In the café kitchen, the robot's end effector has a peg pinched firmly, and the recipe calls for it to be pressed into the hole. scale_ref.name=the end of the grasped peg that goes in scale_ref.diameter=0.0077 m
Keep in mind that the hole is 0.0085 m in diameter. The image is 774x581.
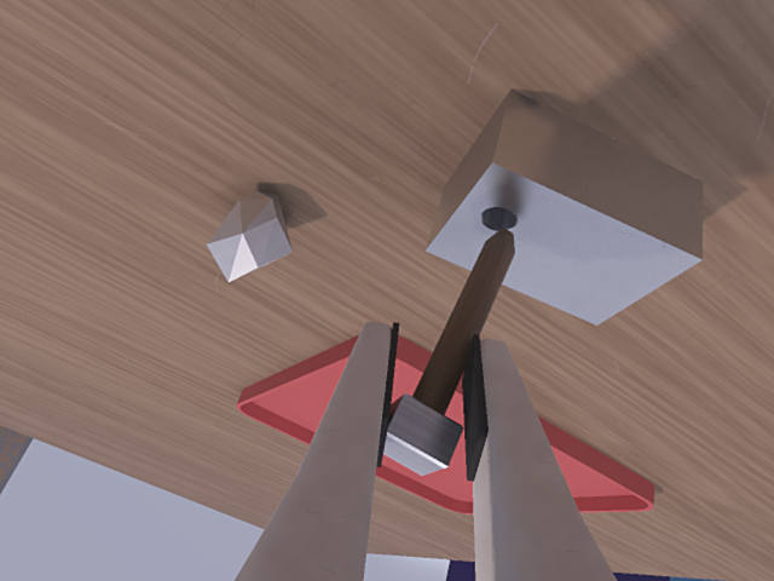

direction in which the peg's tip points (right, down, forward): [0.42, -0.77, 0.47]
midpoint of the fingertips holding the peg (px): (431, 351)
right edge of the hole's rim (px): (516, 223)

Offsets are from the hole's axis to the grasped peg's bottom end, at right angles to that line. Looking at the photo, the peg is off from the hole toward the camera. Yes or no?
No

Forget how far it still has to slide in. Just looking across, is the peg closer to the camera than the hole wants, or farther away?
farther away
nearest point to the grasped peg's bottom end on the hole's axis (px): (497, 226)
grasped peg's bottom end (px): (506, 234)
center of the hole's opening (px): (499, 219)
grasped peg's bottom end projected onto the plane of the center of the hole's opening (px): (507, 228)
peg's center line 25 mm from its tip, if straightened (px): (487, 321)
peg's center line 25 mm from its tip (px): (469, 316)
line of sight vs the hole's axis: 51°
